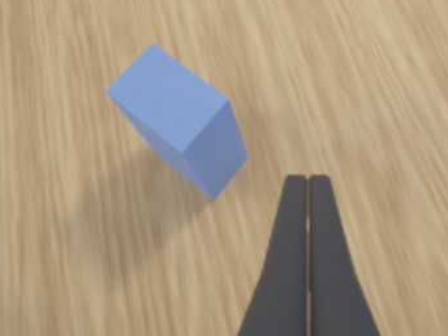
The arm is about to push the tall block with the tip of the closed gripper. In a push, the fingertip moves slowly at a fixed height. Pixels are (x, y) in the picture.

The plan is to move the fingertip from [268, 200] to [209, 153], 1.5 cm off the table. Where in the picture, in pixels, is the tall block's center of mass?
[186, 128]

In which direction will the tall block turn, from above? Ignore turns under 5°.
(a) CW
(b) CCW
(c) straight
c
